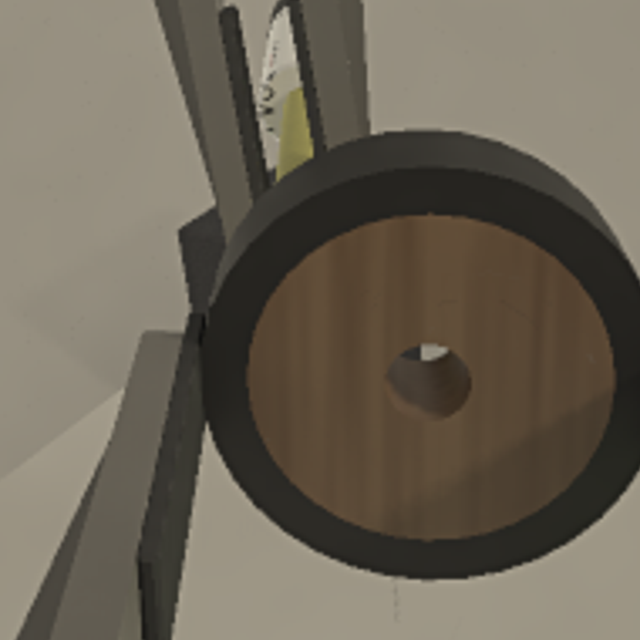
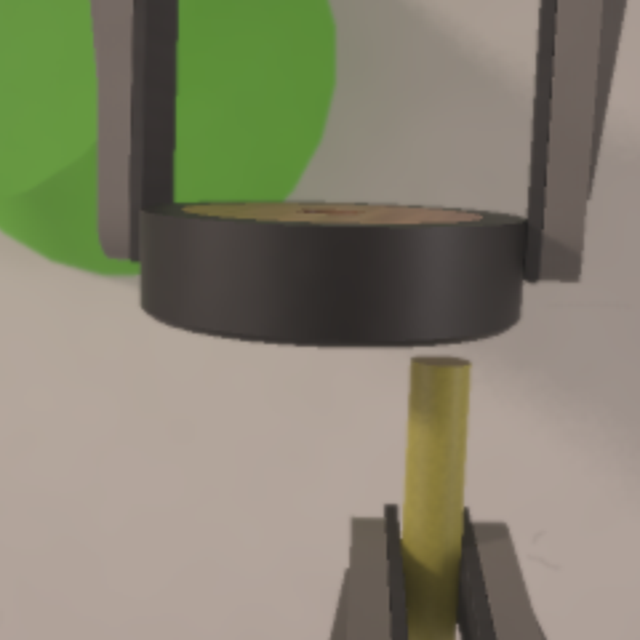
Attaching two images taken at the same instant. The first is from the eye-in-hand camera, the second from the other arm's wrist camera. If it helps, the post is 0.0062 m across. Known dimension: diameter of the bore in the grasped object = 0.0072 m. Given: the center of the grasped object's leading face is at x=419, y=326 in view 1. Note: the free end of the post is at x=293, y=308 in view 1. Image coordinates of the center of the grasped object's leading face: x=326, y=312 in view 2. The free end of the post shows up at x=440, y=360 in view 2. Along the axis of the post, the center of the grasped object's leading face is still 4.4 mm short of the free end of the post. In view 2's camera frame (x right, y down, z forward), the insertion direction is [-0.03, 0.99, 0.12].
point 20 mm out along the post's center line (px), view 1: x=286, y=424
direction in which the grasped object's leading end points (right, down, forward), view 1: [0.10, -0.26, 0.96]
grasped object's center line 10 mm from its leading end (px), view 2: x=330, y=216
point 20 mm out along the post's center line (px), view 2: x=450, y=164
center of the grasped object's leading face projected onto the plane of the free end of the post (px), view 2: x=325, y=353
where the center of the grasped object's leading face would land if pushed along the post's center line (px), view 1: x=416, y=303
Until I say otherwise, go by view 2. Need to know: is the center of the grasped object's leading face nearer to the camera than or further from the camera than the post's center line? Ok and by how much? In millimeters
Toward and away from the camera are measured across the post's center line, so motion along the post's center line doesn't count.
further, 1 mm
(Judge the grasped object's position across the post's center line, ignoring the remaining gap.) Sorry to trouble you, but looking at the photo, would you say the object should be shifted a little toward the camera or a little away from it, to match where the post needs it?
toward
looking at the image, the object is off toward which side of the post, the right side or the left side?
the left side
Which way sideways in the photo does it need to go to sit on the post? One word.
right
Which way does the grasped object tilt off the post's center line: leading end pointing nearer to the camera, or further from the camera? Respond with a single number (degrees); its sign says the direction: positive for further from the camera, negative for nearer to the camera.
1.7
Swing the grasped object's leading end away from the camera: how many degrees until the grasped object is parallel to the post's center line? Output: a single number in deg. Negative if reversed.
-1.7
